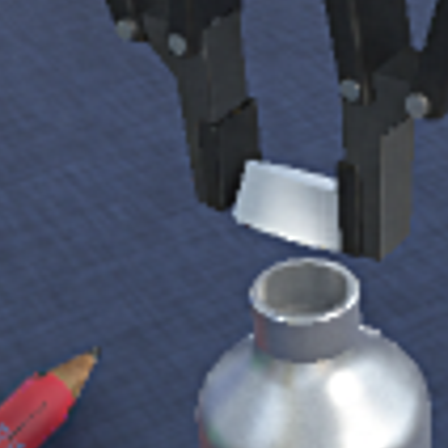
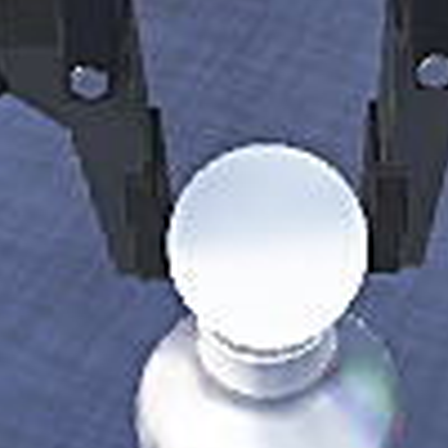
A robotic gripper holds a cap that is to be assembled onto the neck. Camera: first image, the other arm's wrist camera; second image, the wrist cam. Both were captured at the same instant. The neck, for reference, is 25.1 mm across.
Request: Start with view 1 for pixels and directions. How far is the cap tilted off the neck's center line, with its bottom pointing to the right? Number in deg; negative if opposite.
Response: -19
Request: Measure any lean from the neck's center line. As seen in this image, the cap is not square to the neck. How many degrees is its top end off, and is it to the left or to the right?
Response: 19 degrees, to the right
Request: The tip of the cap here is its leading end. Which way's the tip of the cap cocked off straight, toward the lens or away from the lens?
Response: Toward
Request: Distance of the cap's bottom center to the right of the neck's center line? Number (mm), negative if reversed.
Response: -0.1
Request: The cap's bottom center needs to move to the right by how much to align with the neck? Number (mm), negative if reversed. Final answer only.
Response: 0.1
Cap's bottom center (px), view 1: (299, 234)
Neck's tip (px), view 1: (304, 288)
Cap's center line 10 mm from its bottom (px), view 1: (311, 191)
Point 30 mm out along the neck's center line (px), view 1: (295, 176)
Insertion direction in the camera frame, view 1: [0.08, 0.85, 0.53]
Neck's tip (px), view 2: (266, 303)
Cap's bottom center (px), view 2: (268, 256)
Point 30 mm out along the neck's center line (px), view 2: (262, 185)
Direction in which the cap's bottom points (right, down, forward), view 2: [0.02, -0.02, 1.00]
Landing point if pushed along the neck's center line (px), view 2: (270, 307)
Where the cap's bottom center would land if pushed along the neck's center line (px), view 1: (303, 285)
